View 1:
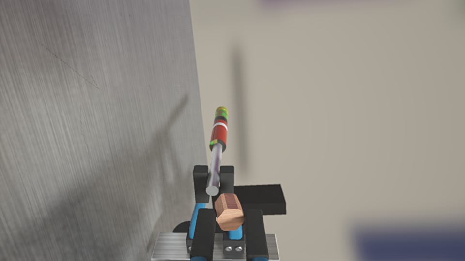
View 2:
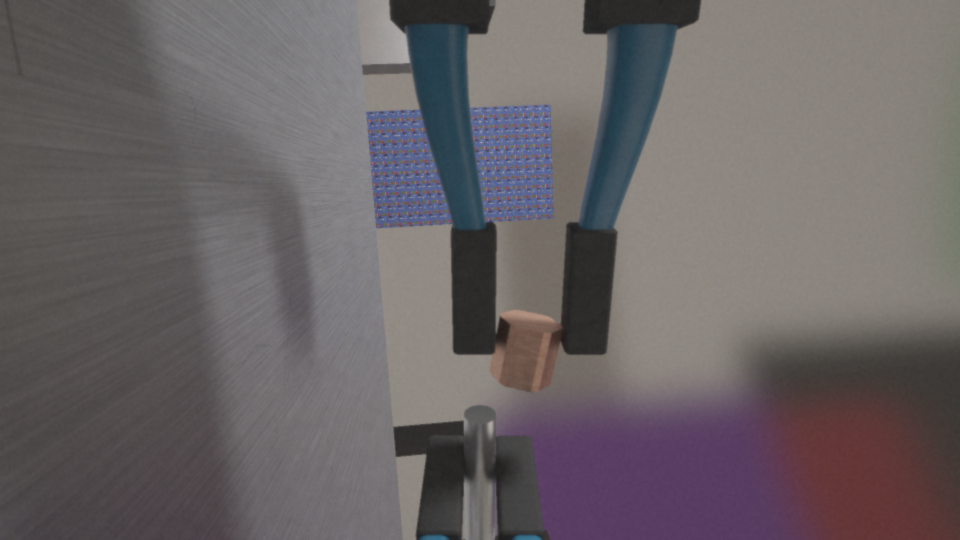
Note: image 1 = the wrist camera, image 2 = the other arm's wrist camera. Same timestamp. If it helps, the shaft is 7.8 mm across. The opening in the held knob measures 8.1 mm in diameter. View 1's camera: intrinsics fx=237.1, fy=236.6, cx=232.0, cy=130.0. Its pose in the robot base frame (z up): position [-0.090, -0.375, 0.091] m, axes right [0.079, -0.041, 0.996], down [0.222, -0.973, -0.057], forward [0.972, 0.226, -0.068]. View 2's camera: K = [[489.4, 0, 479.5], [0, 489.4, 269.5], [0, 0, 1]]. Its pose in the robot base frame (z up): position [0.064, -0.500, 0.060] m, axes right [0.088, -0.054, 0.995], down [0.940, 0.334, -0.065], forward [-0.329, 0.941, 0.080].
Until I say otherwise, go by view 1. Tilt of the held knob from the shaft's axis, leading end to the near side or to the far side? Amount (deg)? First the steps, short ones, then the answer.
Leading end at (227, 203)
10 mm back along its center line: (229, 214)
If it were straight, that would be at (226, 216)
The difference has a component of 1.6 px to the near side
At about 1.42 px/mm, that's 1.6 / 1.42 = 1.1 mm
Its rear end leans asin(1.1 / 10) = 6° that way, so its leading end points to the far side
=> far side, 6 degrees
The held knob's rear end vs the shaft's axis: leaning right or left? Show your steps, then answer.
Leading end at (227, 203)
10 mm back along its center line: (229, 214)
If it were straight, that would be at (226, 216)
The difference has a component of 3.1 px right
At about 1.87 px/mm, that's 3.1 / 1.87 = 1.7 mm
Its rear end leans asin(1.7 / 10) = 10° that way, so its leading end points left
=> right
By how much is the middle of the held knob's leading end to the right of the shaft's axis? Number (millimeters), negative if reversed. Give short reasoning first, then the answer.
Leading end at (227, 203), shaft at (212, 190)
Gap along the axis ≈ 10.3 mm
Pushed straight on, it lands at (227, 191)
Its miss has a component of 15.1 px right
Scale that way ≈ 1.64 px/mm
Offset = 15.1 / 1.64 = 9.2 mm
=> 9.2
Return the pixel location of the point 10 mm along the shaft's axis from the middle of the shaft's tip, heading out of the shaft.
(210, 202)
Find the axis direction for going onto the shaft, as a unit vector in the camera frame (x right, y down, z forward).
[0.00, -0.42, 0.91]
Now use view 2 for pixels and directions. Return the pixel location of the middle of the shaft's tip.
(479, 414)
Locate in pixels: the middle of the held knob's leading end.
(519, 377)
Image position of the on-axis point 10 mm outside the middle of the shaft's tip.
(479, 377)
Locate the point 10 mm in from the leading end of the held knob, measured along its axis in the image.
(527, 337)
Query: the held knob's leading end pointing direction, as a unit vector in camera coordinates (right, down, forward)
[-0.18, 0.96, 0.21]
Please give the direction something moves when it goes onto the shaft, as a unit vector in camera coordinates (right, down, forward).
[0.00, 0.95, 0.31]
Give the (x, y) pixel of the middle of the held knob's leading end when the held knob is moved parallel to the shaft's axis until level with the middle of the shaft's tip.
(518, 415)
